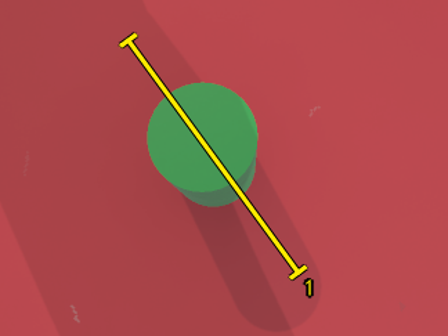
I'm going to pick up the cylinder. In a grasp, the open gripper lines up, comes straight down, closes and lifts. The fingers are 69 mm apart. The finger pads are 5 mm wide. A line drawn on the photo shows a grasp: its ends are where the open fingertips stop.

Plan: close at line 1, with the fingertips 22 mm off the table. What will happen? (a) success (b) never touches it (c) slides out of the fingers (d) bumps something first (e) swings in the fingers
a
